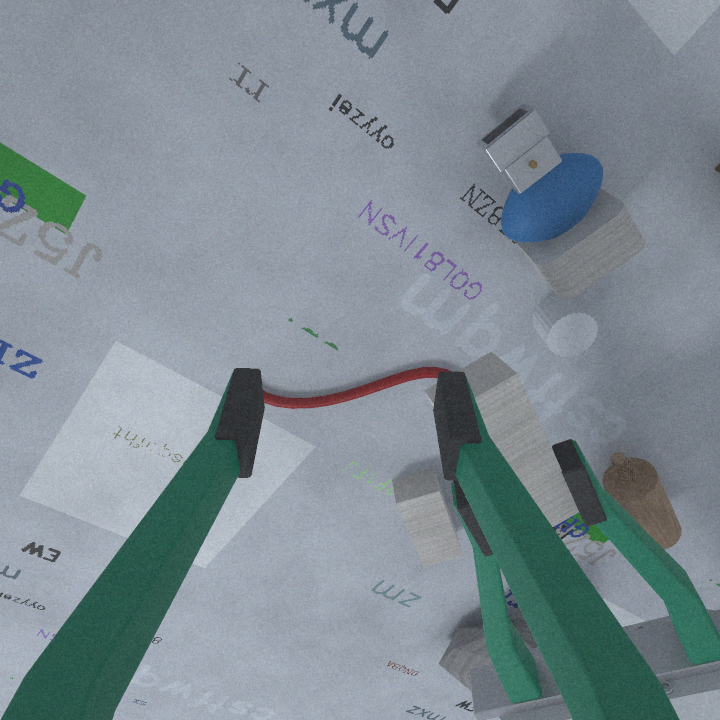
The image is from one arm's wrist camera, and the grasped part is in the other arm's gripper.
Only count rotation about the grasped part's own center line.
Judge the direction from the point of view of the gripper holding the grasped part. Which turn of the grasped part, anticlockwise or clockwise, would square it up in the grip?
anticlockwise

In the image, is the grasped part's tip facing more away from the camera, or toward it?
toward
